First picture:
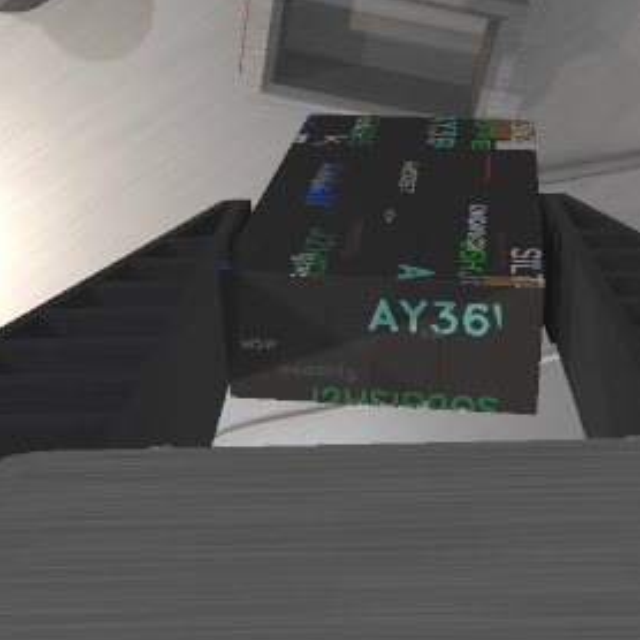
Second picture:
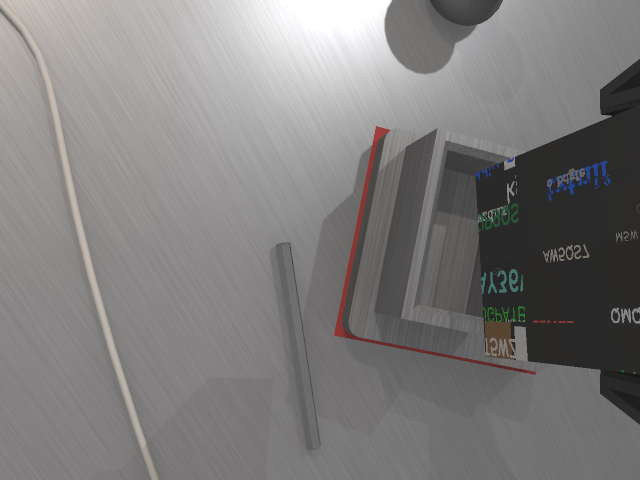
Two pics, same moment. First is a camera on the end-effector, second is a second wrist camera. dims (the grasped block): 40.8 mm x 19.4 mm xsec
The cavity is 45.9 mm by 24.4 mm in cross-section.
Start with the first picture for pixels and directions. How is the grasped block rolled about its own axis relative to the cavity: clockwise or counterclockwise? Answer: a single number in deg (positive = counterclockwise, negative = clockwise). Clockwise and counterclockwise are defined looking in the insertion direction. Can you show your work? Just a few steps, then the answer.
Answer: Across its leading end, its midline runs from x=312, y=162 to x=531, y=169
Matched to the cavity, that would run from x=313, y=140 to x=527, y=191
So it's rolled about 12° counterclockwise
So: 12
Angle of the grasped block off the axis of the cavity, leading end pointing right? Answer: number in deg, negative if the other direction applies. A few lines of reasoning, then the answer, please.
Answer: Leading end at x=420, y=166
50 mm back along its center line: x=389, y=302
If it were straight, that would be at x=414, y=331
The difference has a component of 27.6 px left
At about 7.18 px/mm, that's 27.6 / 7.18 = 3.8 mm
Its tail end leans asin(3.8 / 50) = 4° that way, so its leading end points right
So: 4
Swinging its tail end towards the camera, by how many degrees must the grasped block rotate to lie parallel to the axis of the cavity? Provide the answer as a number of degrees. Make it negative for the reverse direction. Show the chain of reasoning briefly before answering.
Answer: Leading end at x=420, y=166
50 mm back along its center line: x=389, y=302
If it were straight, that would be at x=414, y=331
The difference has a component of 25.8 px towards the camera
At about 5.78 px/mm, that's 25.8 / 5.78 = 4.5 mm
Its tail end leans asin(4.5 / 50) = 5° that way, so its leading end points away from the camera
So: -5
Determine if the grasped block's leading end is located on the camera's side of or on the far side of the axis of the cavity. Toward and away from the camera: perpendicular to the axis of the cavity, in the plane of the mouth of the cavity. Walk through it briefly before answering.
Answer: The first picture: leading end at x=420, y=166, cavity at x=383, y=56
The second picture: leading end at x=517, y=263, cavity at x=474, y=234
Let g be the gap along the axis, d the offset away from the first picture's camera, and s the offset to the right in the first picture
s ≈ 9.3 mm
In the first picture it looks 18.9 mm out along the axis: 0.36 g + 0.93 d - 0.06 s = 18.9
In the second picture it looks 8.5 mm out along the axis: 0.44 g - 0.88 d - 0.19 s = 8.5
Solving: g = 36.7 mm, d = 6.7 mm
So: Far side
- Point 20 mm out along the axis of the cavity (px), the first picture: x=377, y=93
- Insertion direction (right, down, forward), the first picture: [0.04, -0.51, 0.86]
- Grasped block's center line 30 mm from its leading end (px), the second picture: x=617, y=249
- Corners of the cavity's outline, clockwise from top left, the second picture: x=450, y=148, x=526, y=168, x=499, y=321, x=420, y=304
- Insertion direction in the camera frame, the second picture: [-0.20, 0.05, 0.98]
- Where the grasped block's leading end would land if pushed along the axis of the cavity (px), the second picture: x=451, y=264
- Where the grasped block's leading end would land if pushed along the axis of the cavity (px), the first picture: x=423, y=88
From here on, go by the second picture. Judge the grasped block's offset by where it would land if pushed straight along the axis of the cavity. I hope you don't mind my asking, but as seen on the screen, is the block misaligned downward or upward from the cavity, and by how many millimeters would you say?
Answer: Downward, 8.1 mm
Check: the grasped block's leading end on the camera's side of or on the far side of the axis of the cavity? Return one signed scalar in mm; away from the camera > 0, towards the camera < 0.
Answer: -8.0
